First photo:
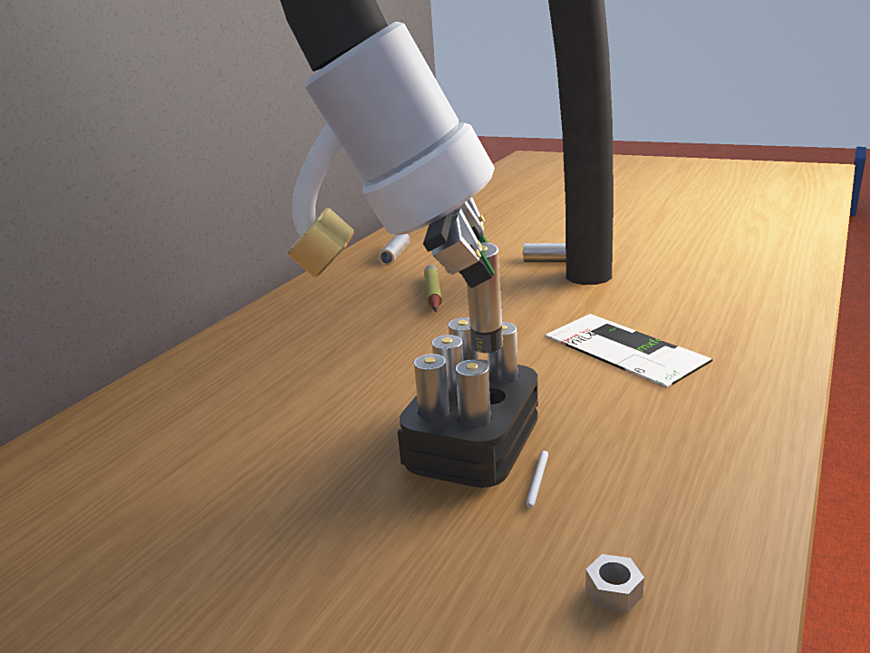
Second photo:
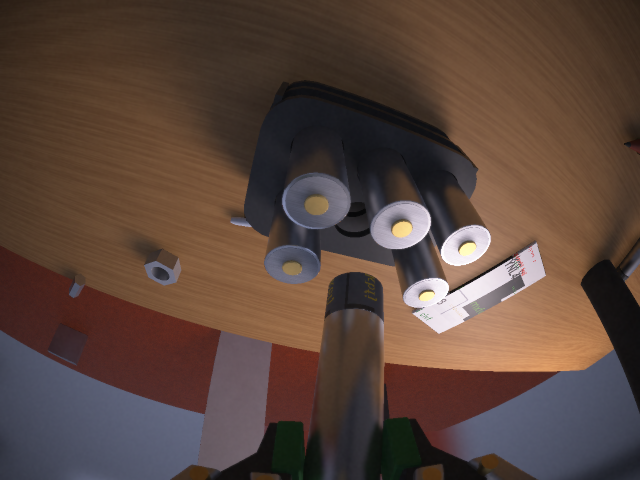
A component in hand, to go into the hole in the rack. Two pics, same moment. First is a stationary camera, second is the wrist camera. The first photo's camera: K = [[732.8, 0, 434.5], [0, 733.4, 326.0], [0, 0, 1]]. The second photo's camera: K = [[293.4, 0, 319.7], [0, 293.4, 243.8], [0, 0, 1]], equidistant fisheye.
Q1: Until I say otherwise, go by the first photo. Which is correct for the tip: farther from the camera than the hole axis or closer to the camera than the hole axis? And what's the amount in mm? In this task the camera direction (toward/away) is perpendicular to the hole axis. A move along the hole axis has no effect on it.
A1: 4 mm closer
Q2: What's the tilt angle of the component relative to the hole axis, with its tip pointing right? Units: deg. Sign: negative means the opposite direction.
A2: 0.9
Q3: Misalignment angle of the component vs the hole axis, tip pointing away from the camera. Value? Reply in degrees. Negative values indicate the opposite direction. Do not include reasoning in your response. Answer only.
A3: 6.7
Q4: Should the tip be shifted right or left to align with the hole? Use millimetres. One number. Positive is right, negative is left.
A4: 0
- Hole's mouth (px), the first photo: [489, 396]
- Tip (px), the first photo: [487, 344]
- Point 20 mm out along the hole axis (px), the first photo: [488, 371]
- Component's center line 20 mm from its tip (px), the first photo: [485, 319]
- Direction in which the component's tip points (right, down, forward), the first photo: [0.09, 0.84, 0.53]
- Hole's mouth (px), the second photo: [356, 220]
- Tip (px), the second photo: [355, 289]
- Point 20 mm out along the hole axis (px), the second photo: [360, 249]
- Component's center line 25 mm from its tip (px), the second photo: [352, 347]
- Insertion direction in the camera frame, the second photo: [0.00, -0.68, 0.73]
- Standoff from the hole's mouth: 42 mm
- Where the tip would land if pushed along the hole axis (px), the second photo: [348, 220]
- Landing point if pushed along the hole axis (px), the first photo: [489, 399]
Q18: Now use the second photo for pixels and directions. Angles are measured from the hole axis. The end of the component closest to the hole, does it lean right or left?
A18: It leans right.
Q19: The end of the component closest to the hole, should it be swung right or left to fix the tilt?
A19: It should be swung left.
